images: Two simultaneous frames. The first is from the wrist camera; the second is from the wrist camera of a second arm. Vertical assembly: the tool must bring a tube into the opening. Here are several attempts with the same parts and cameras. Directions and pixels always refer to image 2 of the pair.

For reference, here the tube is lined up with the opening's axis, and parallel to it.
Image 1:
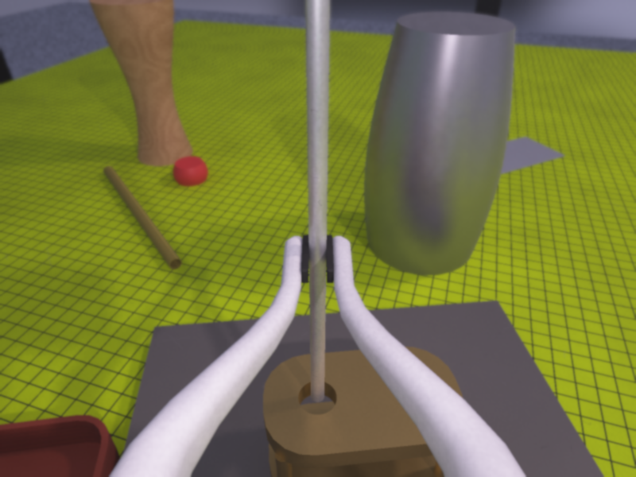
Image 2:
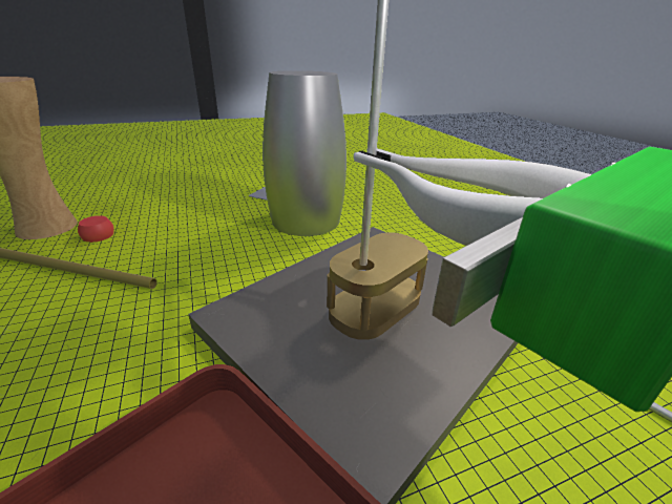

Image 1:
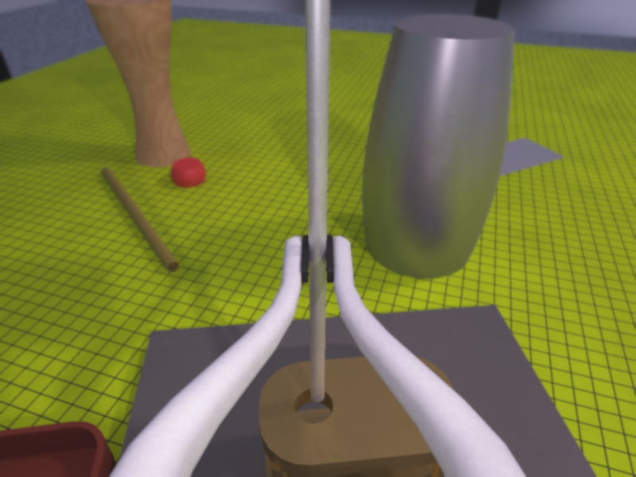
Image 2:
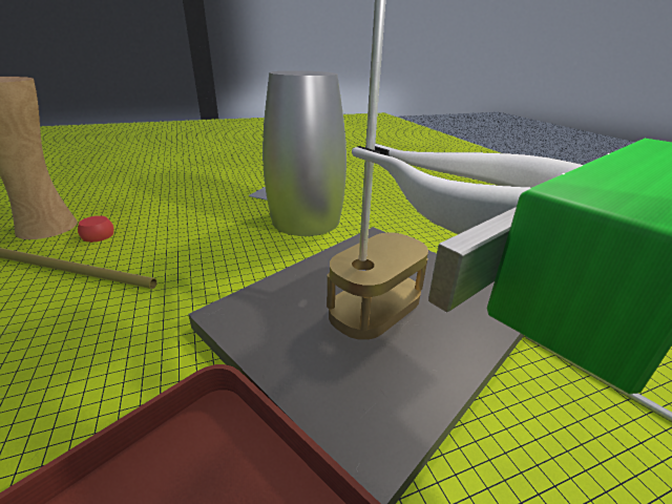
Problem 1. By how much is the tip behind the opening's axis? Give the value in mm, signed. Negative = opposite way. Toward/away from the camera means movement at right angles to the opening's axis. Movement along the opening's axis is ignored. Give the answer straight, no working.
2.3

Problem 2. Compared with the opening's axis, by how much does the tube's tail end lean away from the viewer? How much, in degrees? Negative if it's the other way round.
0

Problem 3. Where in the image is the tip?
[362, 258]

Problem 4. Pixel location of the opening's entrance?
[363, 264]

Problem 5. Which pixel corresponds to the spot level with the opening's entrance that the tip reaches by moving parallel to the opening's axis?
[362, 262]

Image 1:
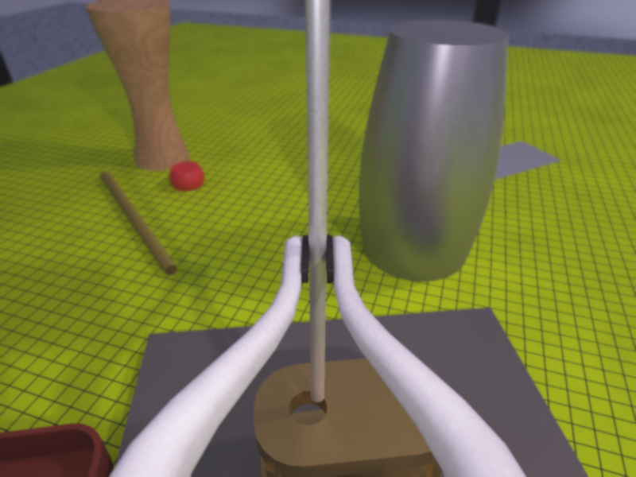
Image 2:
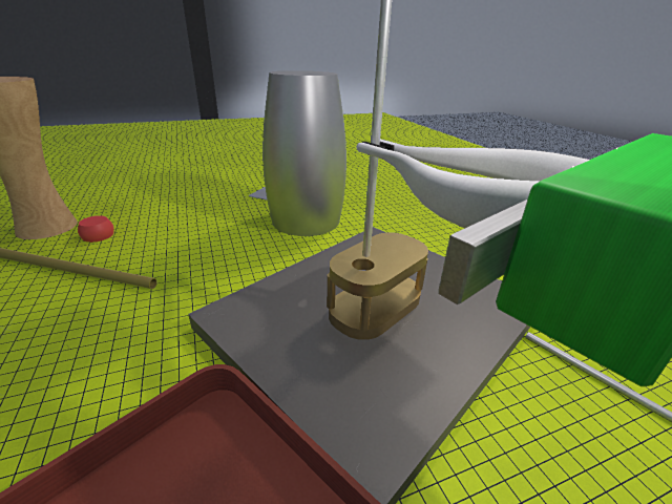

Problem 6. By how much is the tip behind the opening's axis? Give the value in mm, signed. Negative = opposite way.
3.1

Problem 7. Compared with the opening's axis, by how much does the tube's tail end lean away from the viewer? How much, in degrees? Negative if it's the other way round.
0

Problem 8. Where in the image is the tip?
[366, 255]

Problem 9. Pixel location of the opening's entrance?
[363, 264]

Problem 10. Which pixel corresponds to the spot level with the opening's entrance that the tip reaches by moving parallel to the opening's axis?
[365, 261]

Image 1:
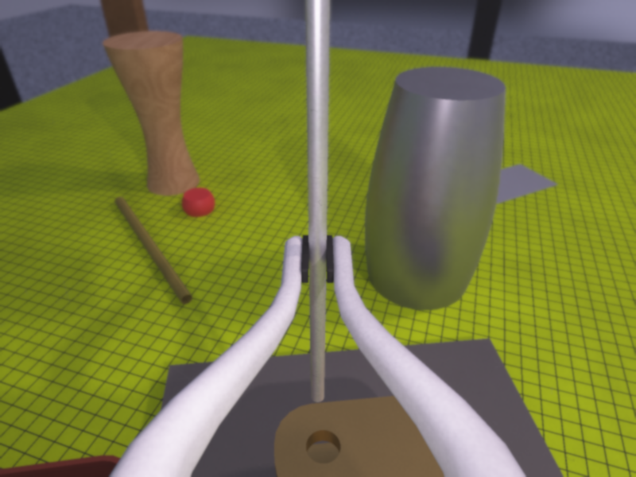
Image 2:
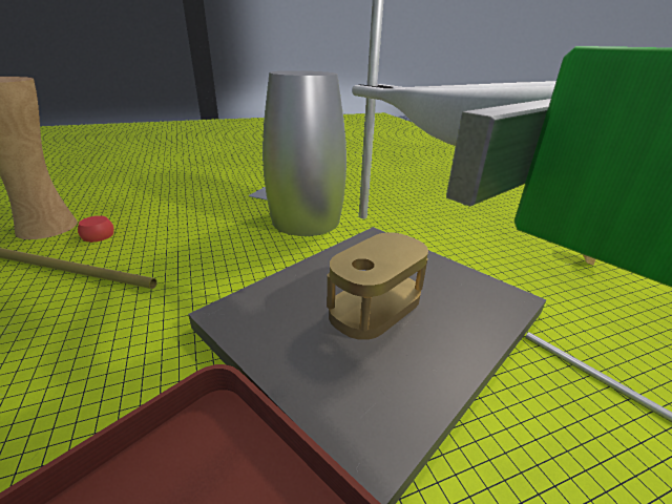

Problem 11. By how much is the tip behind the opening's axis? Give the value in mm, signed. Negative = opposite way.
-0.9

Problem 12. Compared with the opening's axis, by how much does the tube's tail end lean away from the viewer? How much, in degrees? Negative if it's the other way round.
0

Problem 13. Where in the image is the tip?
[362, 216]

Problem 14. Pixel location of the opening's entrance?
[363, 264]

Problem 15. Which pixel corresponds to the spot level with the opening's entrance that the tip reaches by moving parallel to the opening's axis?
[359, 265]

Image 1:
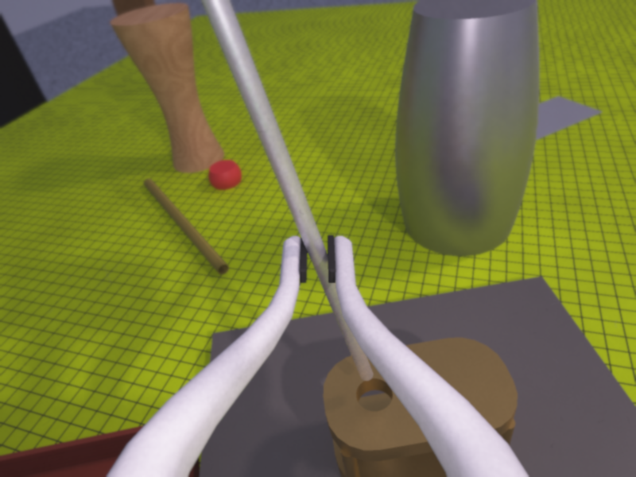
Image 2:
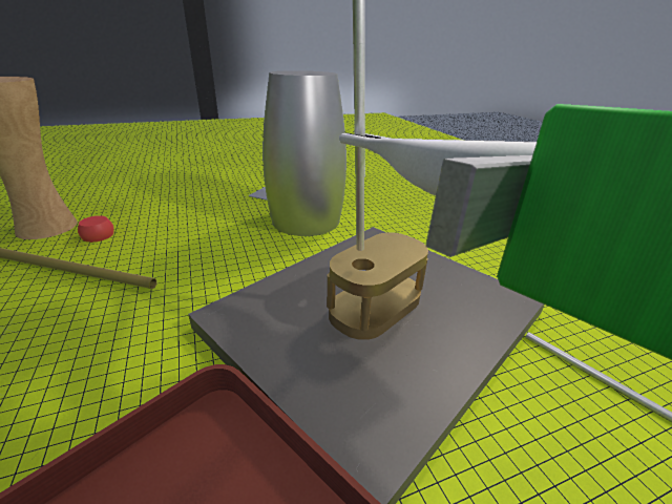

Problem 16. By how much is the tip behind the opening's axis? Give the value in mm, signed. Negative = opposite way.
-0.5

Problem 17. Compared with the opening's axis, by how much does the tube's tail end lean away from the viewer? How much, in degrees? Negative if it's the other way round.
-8

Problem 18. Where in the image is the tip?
[360, 248]

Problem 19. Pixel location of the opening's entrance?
[363, 264]

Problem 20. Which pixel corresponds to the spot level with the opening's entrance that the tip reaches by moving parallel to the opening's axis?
[359, 264]

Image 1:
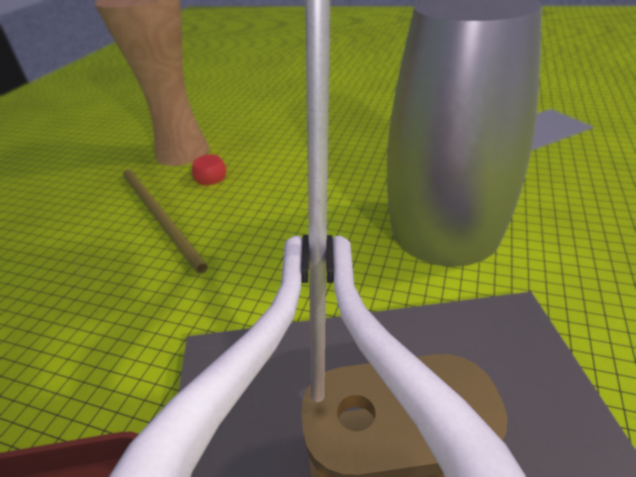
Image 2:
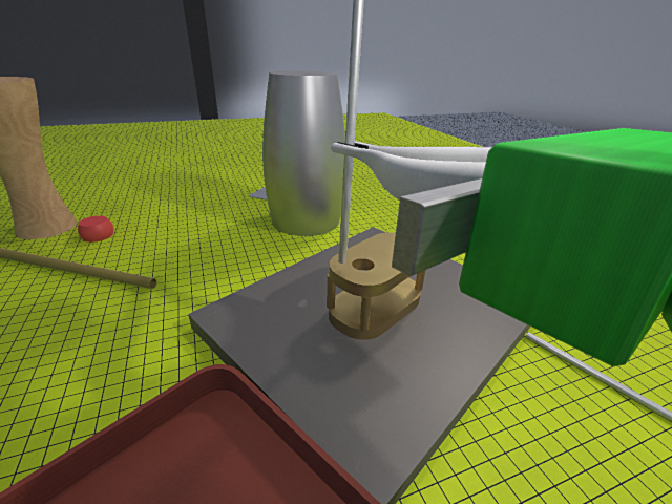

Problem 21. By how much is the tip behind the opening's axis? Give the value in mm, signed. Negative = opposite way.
-5.8

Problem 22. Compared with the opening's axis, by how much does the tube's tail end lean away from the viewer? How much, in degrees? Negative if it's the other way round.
5

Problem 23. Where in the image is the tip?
[342, 261]

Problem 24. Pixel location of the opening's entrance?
[363, 264]

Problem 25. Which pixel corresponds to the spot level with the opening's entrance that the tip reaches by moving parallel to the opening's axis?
[342, 268]
